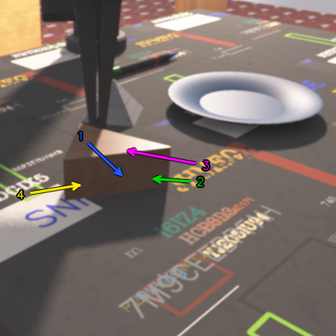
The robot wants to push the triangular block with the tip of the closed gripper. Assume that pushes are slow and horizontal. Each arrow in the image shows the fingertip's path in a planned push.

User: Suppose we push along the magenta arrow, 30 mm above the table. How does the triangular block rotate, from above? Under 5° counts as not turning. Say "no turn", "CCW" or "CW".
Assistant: CCW
